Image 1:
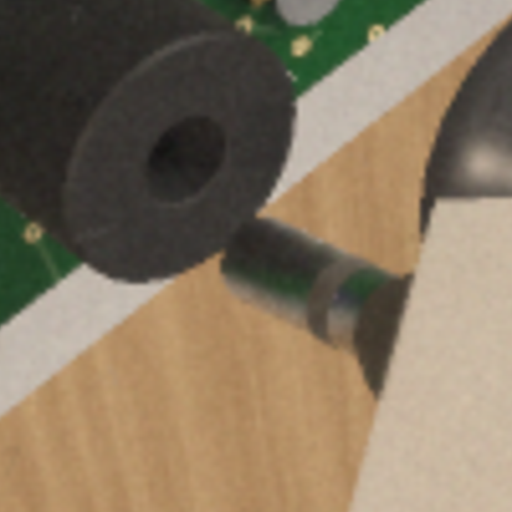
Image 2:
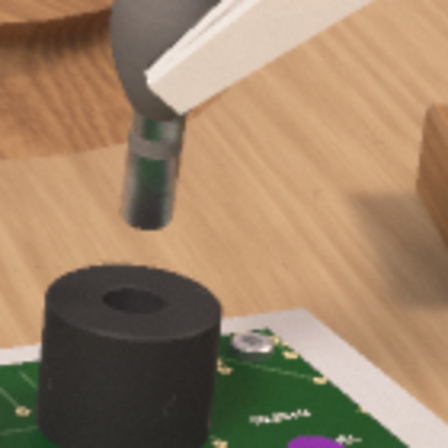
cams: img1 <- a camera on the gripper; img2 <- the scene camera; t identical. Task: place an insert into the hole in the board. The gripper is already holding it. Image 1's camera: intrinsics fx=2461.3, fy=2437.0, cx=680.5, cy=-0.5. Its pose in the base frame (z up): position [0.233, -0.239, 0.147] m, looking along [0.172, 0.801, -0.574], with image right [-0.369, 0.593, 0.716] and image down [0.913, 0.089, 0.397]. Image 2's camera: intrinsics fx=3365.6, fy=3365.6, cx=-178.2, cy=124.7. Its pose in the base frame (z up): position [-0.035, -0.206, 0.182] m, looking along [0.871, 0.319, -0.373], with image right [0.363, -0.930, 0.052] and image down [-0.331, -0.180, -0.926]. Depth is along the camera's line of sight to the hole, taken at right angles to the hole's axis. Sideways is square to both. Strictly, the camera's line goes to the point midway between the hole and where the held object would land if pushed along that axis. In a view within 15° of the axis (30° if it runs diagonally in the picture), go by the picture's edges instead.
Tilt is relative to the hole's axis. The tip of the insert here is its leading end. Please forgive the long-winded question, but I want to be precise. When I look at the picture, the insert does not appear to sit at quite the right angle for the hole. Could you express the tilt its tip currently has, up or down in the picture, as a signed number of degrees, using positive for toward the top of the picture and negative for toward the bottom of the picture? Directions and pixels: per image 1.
-7°
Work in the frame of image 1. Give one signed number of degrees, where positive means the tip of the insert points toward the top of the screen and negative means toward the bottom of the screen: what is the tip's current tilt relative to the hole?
-7
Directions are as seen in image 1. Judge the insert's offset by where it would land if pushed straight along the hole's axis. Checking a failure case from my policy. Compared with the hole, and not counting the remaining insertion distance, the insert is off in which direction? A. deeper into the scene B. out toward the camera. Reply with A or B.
A
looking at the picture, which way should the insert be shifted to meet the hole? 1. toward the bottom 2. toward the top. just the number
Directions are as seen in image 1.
2
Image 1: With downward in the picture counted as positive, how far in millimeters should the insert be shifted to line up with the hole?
-2.5 mm
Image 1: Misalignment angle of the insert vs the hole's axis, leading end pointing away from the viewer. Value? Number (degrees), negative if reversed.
8
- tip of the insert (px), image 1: [255, 257]
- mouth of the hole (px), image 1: [187, 161]
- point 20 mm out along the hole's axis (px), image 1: [380, 299]
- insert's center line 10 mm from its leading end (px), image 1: [352, 304]
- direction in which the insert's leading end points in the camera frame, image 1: [-0.72, -0.23, 0.65]
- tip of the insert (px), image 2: [145, 216]
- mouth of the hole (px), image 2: [134, 299]
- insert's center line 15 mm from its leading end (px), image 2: [161, 96]
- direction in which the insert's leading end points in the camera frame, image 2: [-0.06, 0.84, 0.54]
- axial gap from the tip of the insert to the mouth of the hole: 8.5 mm
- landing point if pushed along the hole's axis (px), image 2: [138, 288]
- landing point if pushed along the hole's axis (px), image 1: [177, 199]
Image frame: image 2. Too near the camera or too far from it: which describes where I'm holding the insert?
Too far from it.
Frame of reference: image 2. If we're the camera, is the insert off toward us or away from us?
away from us
